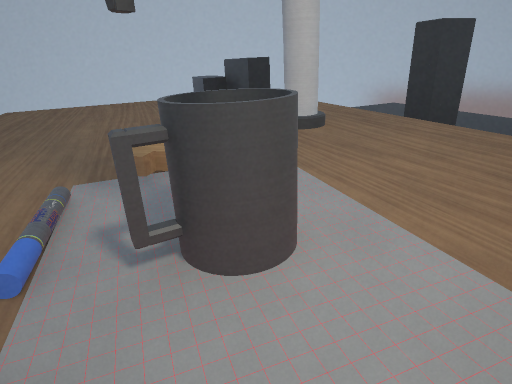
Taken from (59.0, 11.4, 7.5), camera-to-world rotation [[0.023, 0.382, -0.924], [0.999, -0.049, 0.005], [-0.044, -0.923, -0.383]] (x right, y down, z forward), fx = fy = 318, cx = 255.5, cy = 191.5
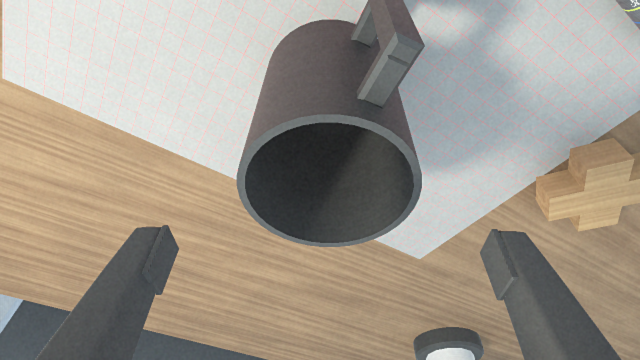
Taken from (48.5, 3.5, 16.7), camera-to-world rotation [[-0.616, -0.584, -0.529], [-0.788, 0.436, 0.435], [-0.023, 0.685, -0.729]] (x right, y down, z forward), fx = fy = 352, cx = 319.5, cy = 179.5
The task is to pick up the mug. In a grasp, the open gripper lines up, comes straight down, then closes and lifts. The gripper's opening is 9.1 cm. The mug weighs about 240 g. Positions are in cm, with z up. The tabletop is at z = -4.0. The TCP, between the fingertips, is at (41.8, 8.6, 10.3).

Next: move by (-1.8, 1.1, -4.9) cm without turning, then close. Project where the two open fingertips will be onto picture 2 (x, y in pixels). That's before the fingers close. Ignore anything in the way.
(229, 175) and (438, 177)

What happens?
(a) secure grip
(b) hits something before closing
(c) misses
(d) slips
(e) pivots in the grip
a
